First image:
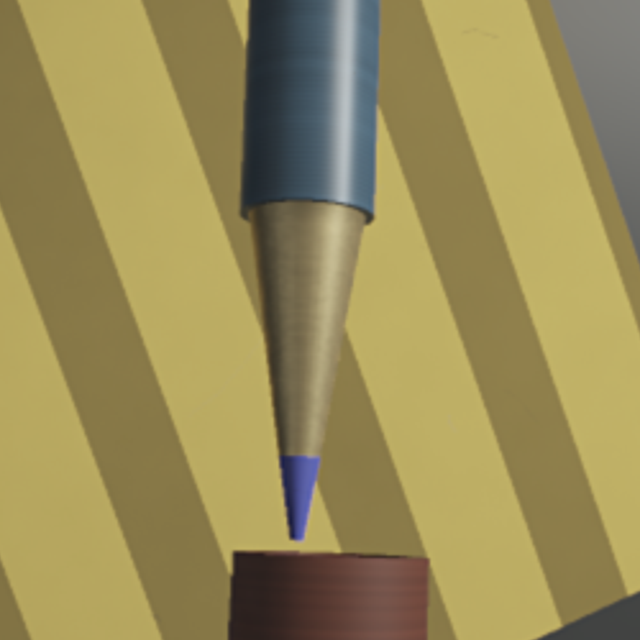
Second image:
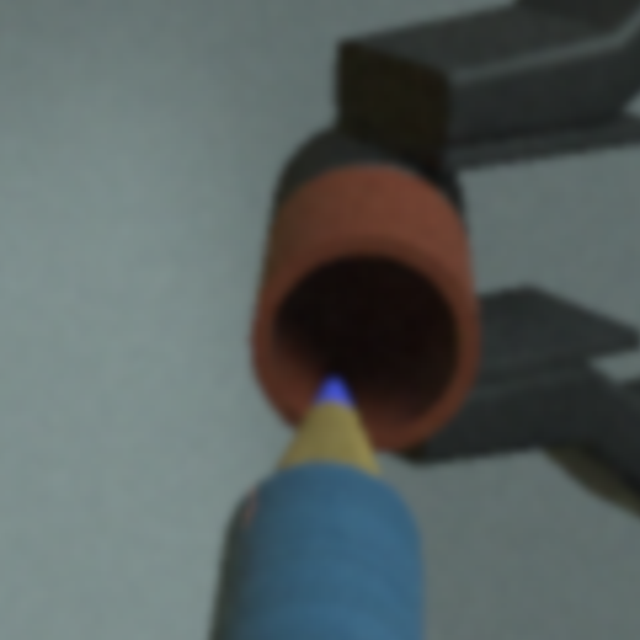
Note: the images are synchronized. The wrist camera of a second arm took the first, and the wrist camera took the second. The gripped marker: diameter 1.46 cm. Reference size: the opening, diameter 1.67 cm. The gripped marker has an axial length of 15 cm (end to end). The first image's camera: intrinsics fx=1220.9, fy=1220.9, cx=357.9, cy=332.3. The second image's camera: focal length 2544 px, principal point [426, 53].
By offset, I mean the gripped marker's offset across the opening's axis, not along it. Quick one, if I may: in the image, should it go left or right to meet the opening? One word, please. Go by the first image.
right
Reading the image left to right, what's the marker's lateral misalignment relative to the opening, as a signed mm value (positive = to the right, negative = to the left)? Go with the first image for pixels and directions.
-3.6 mm
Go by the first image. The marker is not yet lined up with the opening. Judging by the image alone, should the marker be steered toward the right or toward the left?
Toward the right
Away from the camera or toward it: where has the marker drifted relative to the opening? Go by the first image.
Away from it
